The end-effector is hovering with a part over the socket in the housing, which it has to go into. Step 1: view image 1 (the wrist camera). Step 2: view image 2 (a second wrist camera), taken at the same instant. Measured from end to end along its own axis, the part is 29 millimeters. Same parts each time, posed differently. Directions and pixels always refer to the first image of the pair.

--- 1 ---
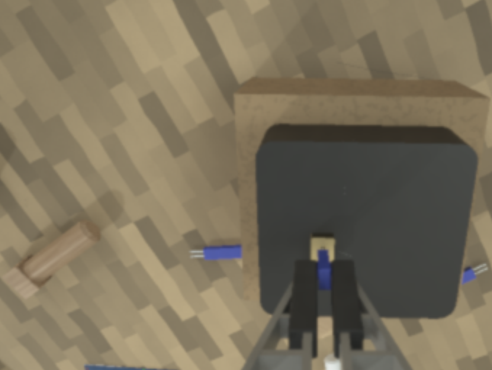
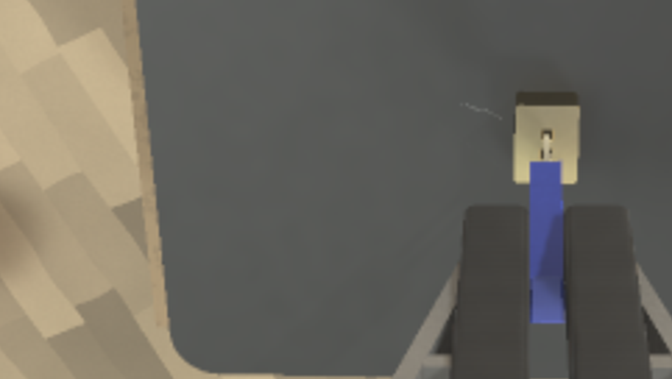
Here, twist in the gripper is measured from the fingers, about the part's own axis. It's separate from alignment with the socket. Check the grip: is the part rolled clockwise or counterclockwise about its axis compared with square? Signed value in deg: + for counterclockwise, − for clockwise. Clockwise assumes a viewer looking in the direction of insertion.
+2

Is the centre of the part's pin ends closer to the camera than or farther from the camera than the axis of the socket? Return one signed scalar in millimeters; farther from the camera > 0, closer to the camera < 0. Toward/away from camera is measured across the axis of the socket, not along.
-0.1

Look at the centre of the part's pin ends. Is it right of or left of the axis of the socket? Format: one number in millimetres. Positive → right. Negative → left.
0.0

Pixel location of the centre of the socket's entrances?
(322, 252)

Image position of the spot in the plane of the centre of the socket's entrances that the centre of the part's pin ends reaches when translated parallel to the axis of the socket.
(322, 251)

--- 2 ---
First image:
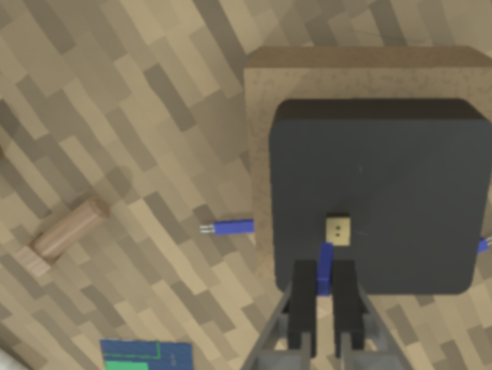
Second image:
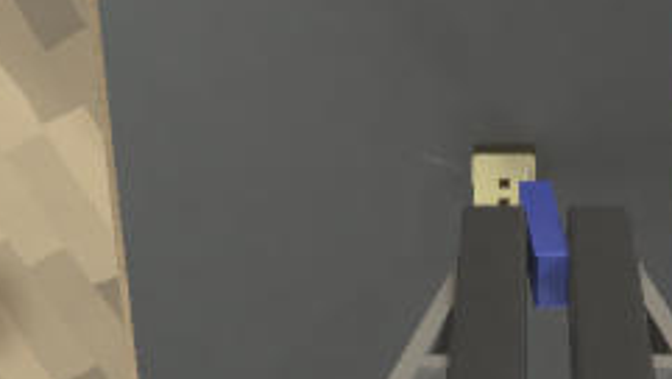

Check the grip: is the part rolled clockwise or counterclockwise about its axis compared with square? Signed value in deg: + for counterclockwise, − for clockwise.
0

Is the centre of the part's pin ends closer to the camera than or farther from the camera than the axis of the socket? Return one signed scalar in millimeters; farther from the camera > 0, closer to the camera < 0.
+1.7

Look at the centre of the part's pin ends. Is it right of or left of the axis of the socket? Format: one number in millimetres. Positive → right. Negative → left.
-3.1

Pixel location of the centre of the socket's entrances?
(338, 231)

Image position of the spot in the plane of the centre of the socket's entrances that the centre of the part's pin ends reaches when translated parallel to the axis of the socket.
(328, 237)

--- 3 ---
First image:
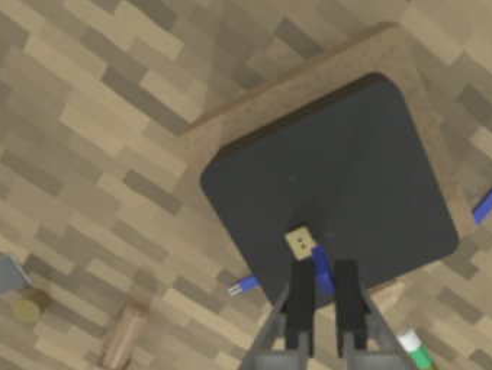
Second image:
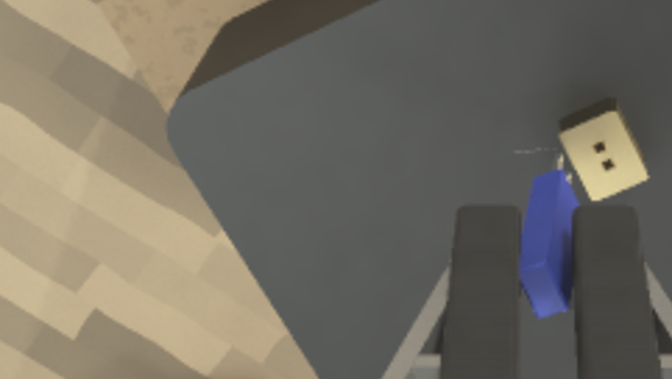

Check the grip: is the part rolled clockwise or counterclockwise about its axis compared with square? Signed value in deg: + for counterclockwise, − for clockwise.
+23

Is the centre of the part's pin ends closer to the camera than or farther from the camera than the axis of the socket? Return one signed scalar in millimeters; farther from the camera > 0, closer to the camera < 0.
-0.4

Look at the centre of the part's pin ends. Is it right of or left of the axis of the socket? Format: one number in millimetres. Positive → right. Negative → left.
+5.0

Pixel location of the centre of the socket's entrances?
(301, 243)

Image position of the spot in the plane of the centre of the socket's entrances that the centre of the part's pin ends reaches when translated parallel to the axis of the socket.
(316, 242)

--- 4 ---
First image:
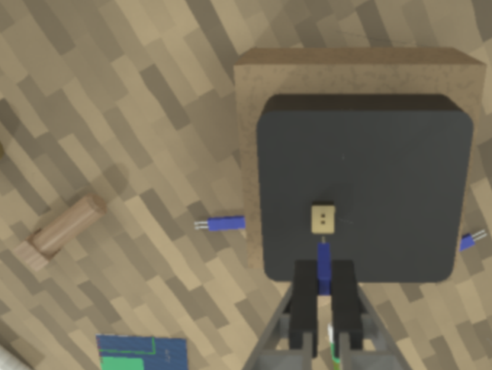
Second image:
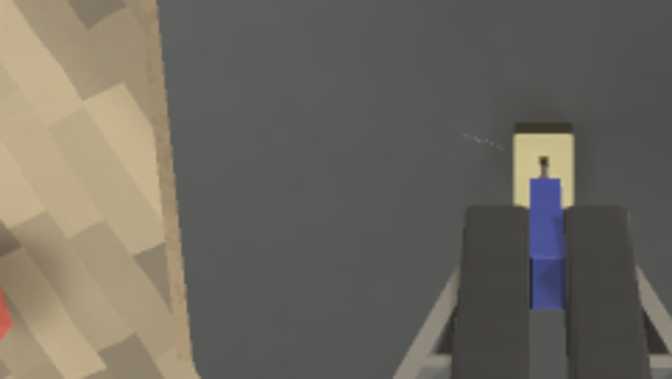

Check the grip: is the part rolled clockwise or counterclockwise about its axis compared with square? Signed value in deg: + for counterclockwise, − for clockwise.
0

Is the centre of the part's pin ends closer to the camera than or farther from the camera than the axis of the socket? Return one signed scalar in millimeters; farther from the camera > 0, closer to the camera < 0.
+3.1

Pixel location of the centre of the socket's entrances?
(323, 219)

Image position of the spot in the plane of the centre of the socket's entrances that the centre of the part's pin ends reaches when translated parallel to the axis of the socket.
(323, 227)
